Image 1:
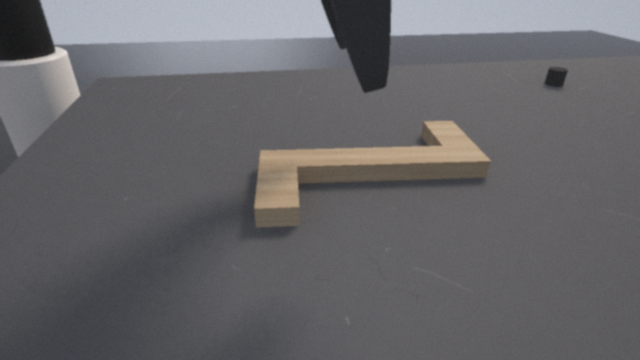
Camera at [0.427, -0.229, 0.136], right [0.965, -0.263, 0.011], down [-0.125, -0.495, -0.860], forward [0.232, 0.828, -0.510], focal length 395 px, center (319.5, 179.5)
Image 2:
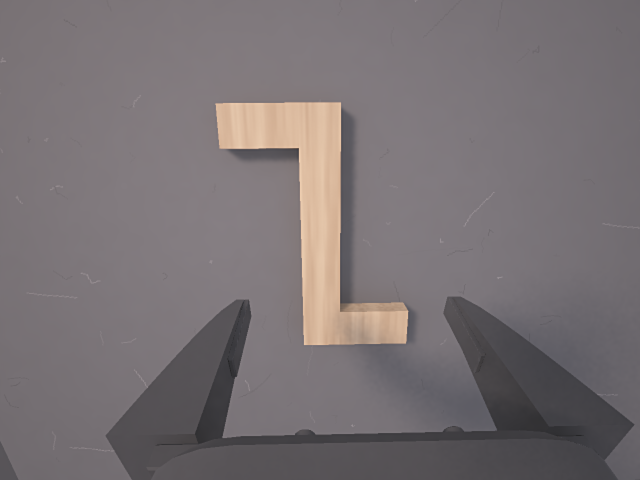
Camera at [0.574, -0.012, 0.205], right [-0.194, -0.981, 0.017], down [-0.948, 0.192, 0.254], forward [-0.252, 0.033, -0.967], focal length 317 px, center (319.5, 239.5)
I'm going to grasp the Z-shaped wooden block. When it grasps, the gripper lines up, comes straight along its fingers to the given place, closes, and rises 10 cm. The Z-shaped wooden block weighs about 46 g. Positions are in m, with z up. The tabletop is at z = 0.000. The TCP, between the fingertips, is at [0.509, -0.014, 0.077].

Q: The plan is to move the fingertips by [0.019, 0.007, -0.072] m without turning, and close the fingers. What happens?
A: It's held firmly, and lifts cleanly.

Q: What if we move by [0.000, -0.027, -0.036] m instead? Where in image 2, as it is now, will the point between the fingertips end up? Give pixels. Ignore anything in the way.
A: [388, 266]

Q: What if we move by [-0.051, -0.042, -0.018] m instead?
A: [438, 360]
